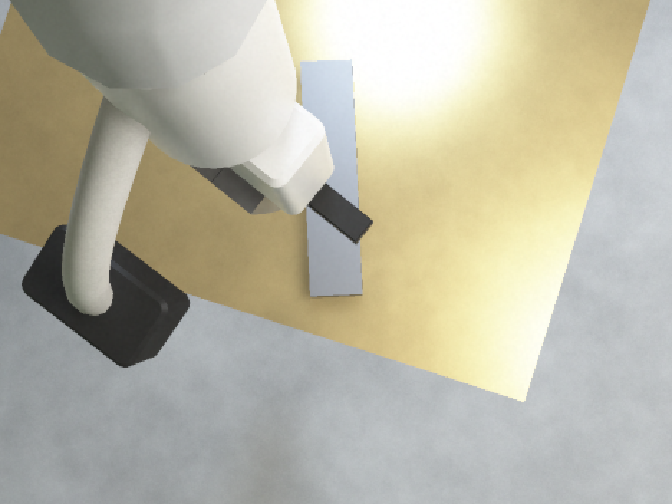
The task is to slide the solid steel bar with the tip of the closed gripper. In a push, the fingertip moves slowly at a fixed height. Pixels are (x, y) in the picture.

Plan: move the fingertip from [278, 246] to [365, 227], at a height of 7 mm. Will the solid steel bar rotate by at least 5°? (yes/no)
yes
